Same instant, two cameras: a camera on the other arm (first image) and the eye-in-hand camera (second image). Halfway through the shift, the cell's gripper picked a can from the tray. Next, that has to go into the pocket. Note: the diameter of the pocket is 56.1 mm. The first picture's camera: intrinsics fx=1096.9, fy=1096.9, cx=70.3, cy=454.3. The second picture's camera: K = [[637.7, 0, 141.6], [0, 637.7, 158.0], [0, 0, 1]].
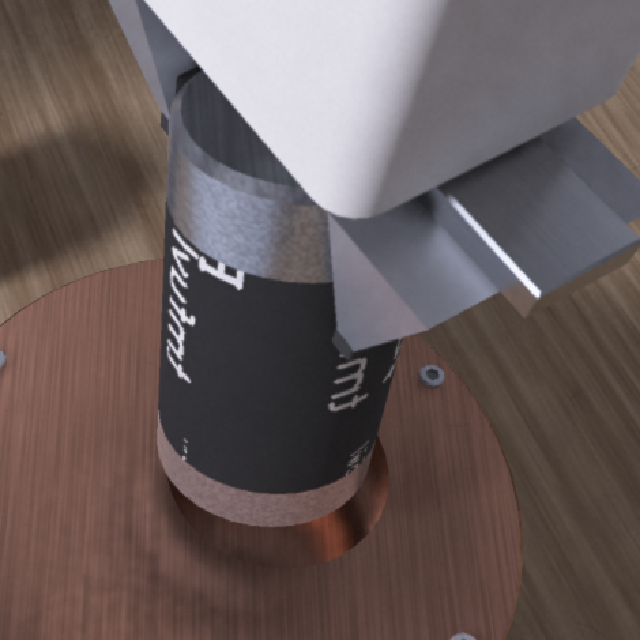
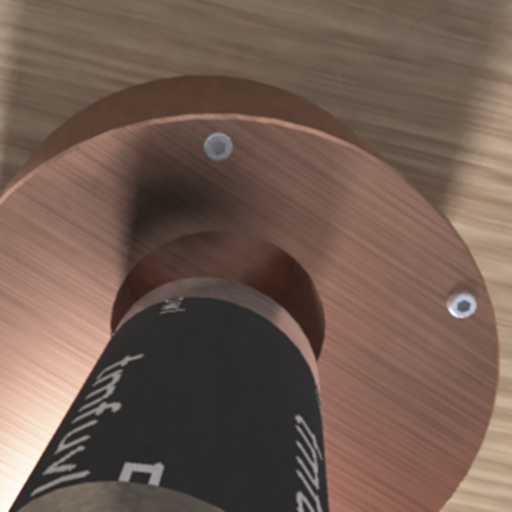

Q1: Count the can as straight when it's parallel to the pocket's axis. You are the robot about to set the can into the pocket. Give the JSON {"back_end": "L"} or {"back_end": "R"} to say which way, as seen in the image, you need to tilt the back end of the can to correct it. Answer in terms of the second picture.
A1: {"back_end": "R"}
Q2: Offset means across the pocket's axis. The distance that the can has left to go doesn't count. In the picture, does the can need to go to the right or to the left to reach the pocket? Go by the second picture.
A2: It needs to go to the right.
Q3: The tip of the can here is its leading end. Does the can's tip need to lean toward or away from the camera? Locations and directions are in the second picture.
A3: It needs to lean toward the camera.
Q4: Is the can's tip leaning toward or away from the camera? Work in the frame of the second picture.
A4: It's leaning away from the camera.
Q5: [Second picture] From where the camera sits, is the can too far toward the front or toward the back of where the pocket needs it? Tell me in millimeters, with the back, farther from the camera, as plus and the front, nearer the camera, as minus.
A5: +4.8 mm
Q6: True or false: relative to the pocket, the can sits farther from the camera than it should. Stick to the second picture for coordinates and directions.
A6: True
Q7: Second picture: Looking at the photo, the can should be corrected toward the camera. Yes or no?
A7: Yes
